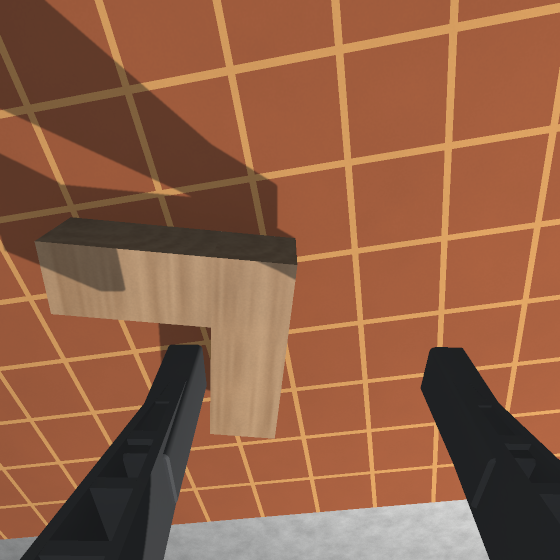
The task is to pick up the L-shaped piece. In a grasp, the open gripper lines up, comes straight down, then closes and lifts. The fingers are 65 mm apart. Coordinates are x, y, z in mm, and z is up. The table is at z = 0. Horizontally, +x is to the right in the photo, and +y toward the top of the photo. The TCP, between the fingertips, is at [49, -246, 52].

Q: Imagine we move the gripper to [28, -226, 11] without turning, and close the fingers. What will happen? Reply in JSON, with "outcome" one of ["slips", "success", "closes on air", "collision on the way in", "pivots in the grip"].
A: {"outcome": "collision on the way in"}

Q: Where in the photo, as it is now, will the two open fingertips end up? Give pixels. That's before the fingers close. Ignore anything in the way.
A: [165, 249] and [341, 251]

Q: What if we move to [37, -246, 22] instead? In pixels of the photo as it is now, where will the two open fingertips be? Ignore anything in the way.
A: [187, 310] and [364, 312]

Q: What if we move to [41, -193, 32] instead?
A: [174, 171] and [407, 173]

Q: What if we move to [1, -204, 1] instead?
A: [88, 181] and [266, 182]

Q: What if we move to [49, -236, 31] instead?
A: [213, 301] and [409, 303]

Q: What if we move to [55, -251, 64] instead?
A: [219, 409] and [456, 412]

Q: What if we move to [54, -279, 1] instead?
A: [243, 346] and [385, 348]

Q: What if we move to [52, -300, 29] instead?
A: [235, 429] and [391, 431]
